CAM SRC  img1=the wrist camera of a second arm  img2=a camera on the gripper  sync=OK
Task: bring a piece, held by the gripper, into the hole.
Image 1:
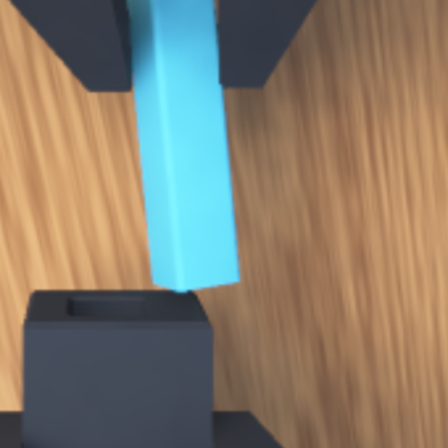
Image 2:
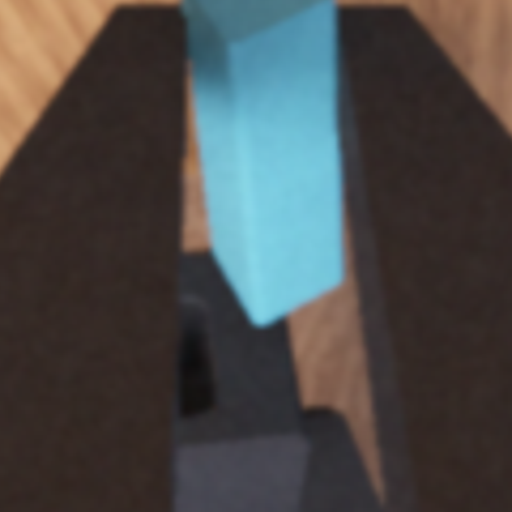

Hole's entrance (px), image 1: (108, 306)
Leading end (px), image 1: (195, 281)
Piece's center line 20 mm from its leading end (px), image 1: (184, 166)
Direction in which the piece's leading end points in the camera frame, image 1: [0.10, 0.99, 0.05]
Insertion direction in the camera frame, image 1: [0.00, 0.99, 0.11]
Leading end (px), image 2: (277, 260)
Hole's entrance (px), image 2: (155, 358)
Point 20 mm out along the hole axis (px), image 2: (158, 274)
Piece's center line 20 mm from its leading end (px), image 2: (269, 166)
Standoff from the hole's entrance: 2.0 mm
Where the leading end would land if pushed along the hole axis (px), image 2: (276, 269)
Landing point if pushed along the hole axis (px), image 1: (195, 293)

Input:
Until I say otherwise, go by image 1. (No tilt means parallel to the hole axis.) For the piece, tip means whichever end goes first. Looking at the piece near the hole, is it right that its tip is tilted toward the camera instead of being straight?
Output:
Yes

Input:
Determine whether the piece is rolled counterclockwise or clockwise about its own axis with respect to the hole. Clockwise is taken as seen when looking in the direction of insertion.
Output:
Counterclockwise

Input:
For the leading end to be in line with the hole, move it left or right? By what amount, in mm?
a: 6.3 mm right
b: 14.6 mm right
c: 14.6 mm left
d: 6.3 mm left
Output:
c

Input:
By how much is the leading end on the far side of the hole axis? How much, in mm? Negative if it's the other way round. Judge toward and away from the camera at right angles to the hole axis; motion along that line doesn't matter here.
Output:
10.0

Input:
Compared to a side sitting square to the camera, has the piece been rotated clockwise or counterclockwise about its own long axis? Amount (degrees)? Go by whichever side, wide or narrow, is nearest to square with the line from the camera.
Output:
26° counterclockwise

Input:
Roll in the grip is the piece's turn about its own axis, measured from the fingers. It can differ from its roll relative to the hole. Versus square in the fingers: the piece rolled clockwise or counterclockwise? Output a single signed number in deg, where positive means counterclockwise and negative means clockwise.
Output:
28

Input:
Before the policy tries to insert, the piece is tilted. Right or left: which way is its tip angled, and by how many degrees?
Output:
Right, 6 degrees

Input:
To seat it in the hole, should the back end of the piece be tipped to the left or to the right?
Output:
right
